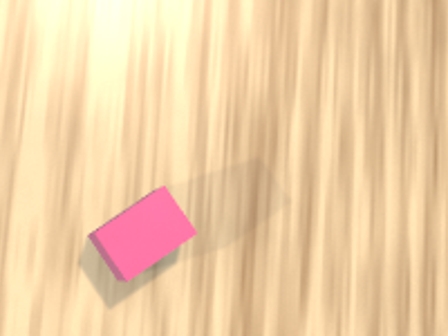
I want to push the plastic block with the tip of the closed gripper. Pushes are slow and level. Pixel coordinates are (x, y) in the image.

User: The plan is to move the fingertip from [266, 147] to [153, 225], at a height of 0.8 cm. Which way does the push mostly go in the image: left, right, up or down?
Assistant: left

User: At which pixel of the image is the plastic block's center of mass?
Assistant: [140, 234]

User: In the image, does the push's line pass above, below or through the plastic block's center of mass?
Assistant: Through it

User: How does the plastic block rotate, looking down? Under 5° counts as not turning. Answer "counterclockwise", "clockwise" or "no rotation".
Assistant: no rotation
